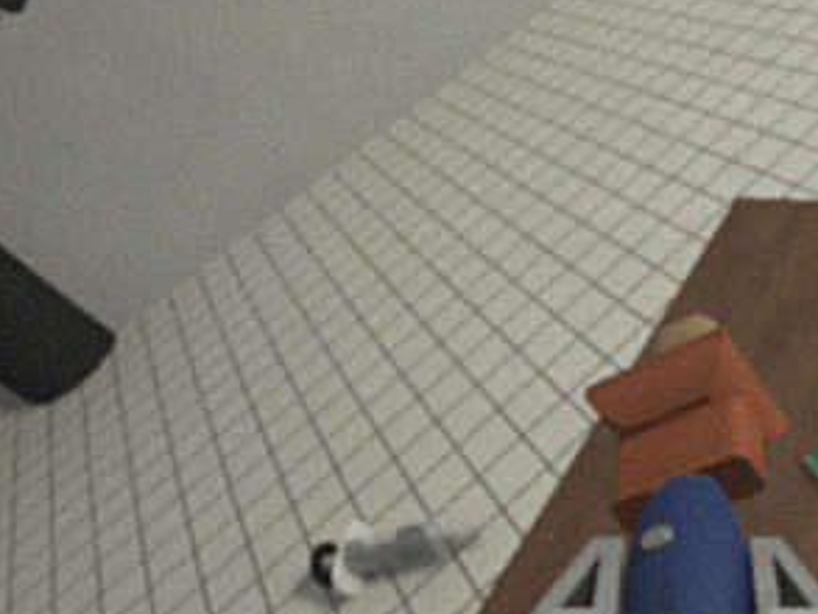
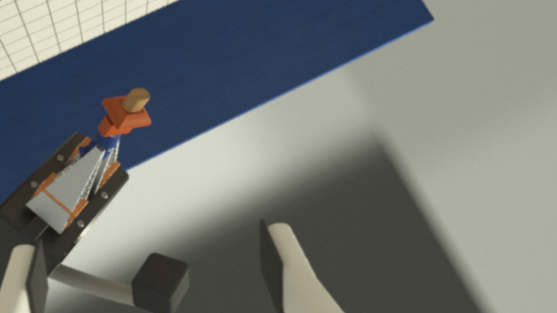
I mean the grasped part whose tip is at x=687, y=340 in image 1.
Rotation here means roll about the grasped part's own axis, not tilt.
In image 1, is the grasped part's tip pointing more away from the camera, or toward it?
Away
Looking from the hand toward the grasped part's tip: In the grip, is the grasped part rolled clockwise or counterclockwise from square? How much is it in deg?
Counterclockwise, 29.9°
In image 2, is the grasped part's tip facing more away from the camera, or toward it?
Toward
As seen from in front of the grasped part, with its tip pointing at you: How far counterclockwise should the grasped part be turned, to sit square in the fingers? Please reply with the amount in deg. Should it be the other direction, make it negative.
+29.9
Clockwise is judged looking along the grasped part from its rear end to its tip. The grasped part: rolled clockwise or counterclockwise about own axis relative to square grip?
Counterclockwise
